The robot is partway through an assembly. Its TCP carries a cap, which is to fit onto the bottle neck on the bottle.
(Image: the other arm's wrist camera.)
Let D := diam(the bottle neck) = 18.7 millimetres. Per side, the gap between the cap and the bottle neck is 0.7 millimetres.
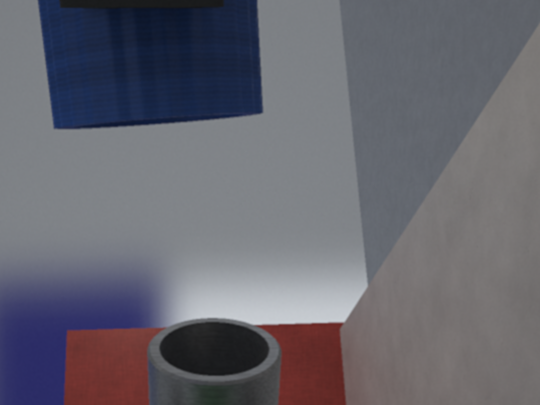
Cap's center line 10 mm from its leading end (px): [151, 32]
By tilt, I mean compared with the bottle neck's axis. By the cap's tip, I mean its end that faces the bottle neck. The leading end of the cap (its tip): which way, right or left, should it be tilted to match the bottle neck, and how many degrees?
Left, 4.3°
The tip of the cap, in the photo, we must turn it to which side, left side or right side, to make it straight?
left
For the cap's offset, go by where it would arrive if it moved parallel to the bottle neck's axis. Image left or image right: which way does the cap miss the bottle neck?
Image left
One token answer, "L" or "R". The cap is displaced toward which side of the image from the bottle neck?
L
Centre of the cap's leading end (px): [159, 121]
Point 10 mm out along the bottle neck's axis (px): [215, 281]
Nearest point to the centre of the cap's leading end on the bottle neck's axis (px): [217, 121]
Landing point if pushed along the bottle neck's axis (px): [164, 347]
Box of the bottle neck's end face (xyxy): [147, 316, 281, 382]
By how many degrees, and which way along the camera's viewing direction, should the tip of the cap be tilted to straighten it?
11.4° away from the camera
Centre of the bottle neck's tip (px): [214, 346]
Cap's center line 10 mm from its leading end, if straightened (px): [157, 30]
